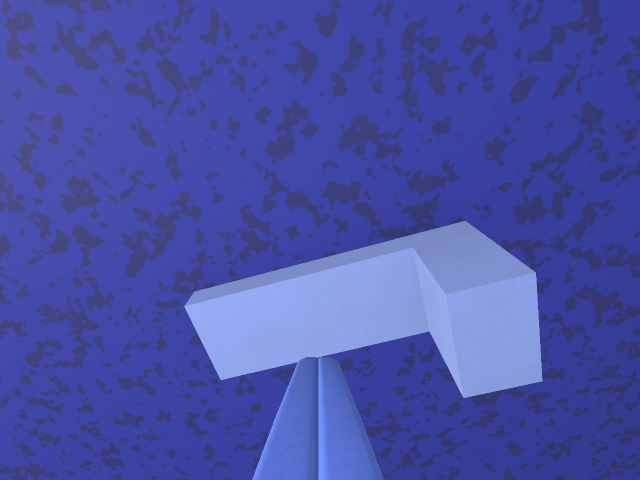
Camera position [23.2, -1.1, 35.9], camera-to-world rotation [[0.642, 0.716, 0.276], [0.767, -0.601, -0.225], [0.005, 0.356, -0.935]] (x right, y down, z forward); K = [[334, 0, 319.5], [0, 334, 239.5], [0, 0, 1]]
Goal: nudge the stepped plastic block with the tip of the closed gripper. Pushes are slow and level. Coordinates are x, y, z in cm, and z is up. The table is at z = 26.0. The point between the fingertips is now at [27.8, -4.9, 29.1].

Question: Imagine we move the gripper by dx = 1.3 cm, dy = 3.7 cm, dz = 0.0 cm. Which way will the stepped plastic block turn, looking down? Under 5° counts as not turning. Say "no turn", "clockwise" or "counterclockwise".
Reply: no turn

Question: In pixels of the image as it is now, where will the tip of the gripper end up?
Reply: [471, 321]
